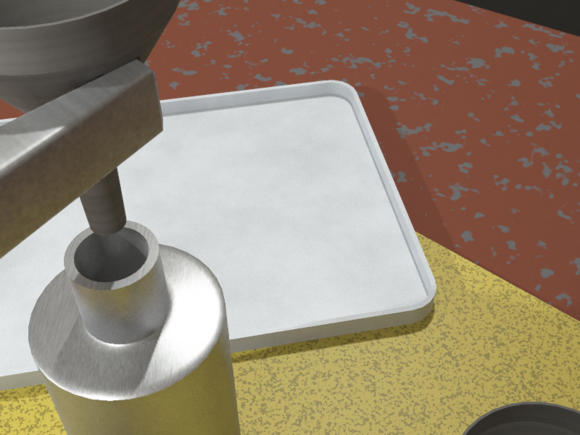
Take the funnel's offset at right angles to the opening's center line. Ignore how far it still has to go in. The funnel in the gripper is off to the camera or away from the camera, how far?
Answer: Away from the camera, 3 mm.
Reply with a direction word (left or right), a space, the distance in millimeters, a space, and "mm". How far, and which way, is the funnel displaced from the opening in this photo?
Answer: right 1 mm
